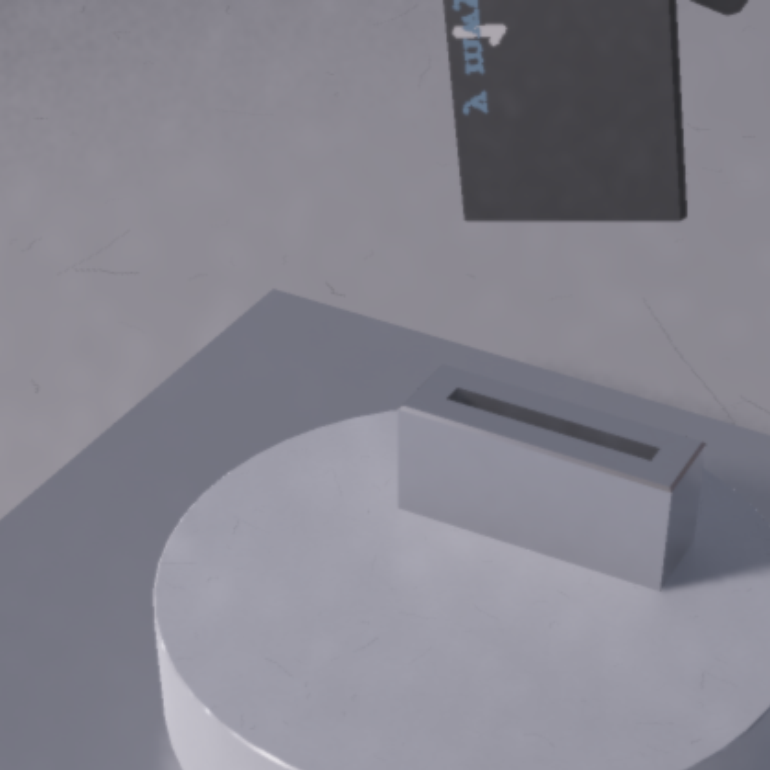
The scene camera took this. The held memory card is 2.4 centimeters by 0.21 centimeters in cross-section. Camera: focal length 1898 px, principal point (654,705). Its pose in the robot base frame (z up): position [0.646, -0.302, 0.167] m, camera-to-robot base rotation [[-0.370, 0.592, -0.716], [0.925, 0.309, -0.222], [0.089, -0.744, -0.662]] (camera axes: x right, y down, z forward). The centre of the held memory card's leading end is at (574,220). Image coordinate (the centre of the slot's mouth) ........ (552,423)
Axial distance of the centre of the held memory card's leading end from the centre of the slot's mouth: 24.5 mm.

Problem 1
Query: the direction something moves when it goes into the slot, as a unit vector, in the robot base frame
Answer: [0.00, 0.00, -1.00]
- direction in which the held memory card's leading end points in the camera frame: [0.06, 0.92, 0.39]
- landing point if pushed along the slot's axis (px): (560,423)
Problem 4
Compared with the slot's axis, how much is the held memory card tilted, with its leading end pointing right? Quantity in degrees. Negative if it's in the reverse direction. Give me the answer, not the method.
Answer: 8.2
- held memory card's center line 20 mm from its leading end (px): (558,12)
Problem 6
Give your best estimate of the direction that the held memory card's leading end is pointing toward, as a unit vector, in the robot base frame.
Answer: [0.25, 0.25, -0.94]
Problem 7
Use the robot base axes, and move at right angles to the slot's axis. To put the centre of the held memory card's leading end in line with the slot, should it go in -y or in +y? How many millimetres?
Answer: -y, 0.7 mm
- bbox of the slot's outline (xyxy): [446, 387, 660, 461]
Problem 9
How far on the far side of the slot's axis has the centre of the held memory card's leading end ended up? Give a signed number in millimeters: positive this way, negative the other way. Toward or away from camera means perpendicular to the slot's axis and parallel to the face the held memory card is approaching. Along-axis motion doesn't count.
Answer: 0.2
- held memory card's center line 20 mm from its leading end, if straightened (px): (587,27)
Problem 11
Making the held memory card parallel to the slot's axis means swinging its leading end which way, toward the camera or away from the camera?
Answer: away
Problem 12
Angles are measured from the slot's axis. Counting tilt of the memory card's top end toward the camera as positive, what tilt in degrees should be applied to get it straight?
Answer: 19.0°
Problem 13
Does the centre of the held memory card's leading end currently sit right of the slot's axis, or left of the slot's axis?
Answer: right
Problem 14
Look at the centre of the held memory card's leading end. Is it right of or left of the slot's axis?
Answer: right
